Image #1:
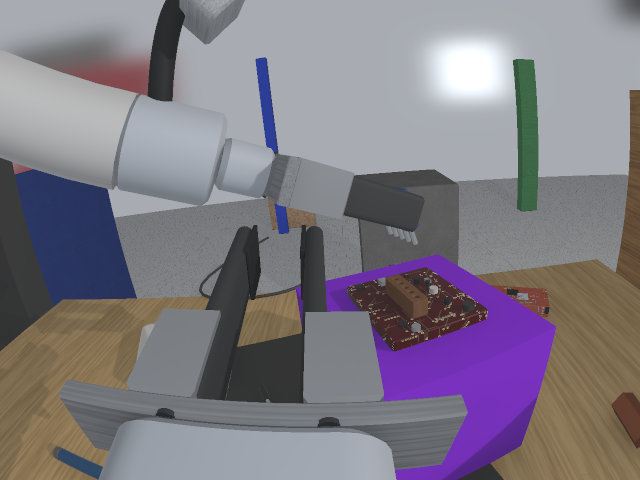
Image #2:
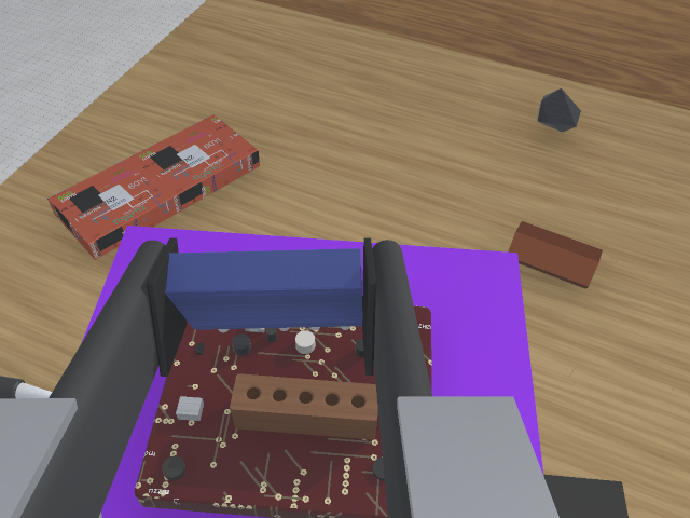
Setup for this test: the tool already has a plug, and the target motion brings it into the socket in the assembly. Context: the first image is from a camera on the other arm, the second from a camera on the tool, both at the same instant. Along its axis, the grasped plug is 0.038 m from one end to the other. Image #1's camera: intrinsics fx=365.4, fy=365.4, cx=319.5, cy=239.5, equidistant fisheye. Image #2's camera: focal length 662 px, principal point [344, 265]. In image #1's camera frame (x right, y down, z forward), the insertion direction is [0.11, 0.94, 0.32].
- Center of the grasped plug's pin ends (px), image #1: [402, 238]
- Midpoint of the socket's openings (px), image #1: [405, 287]
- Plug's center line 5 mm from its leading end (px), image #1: [400, 232]
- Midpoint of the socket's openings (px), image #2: [305, 396]
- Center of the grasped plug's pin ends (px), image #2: [284, 325]
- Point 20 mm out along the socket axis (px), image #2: [303, 362]
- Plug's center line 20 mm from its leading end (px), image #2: [274, 299]
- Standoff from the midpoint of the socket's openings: 36 mm
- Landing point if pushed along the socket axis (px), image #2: [290, 391]
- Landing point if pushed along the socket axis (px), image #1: [403, 284]

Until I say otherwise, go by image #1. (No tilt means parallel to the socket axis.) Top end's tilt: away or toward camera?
toward

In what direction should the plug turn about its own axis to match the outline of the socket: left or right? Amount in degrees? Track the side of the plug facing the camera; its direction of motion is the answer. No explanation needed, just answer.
Left, 5 degrees

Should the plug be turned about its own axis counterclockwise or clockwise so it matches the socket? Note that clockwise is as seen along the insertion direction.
Clockwise

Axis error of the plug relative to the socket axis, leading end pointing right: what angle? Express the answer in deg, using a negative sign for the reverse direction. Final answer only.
+16

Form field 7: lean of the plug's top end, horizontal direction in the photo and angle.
Left, 16°

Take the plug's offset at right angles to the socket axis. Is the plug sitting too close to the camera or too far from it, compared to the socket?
Too far

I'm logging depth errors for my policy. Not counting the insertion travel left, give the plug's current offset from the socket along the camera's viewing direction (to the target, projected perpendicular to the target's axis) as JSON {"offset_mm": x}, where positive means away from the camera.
{"offset_mm": 5}
